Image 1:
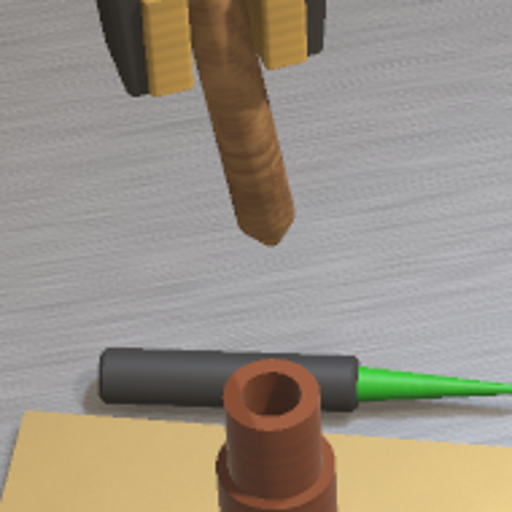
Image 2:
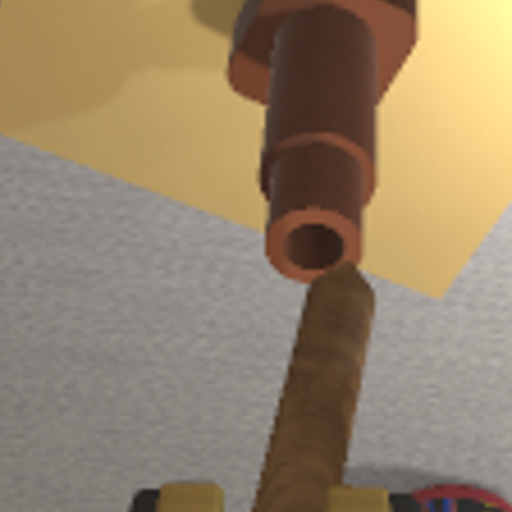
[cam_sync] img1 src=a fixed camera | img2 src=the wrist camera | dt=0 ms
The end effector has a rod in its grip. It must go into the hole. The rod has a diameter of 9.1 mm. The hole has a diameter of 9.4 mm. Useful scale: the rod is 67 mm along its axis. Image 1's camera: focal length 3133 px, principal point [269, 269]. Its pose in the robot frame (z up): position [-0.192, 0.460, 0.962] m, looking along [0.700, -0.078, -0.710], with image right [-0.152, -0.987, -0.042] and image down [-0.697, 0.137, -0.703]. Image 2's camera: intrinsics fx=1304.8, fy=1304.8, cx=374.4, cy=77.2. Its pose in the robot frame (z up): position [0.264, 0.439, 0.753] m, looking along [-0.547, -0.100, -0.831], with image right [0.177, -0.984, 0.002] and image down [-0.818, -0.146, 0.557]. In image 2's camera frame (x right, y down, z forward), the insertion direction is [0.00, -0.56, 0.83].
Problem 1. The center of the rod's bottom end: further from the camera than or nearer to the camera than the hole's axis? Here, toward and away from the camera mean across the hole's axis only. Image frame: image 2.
nearer

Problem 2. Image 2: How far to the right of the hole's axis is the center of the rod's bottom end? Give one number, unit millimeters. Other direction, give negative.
4.9

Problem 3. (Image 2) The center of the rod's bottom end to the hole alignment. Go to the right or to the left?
left

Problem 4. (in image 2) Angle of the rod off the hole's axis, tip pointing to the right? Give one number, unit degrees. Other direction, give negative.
7.7

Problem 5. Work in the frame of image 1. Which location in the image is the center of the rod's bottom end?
[272, 239]

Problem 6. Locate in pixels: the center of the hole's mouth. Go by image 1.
[271, 394]

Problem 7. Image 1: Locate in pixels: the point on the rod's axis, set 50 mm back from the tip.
[213, 5]

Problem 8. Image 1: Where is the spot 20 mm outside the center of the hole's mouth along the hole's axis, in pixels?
[265, 304]

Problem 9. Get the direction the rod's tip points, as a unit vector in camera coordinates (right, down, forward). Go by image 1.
[0.17, 0.66, 0.73]

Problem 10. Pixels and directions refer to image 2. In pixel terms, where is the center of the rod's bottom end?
[347, 269]

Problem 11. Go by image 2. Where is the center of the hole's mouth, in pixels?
[314, 247]

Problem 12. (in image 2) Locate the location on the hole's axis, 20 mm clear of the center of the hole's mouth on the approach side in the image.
[308, 344]

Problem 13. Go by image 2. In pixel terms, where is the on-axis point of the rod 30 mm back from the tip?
[308, 448]

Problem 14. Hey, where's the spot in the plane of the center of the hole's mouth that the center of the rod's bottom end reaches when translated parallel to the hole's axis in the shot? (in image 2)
[349, 178]

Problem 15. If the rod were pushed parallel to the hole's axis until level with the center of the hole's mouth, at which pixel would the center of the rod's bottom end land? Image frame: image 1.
[277, 327]

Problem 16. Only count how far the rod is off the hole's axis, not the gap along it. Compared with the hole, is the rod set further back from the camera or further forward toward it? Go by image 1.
Further back

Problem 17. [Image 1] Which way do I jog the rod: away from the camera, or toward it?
toward
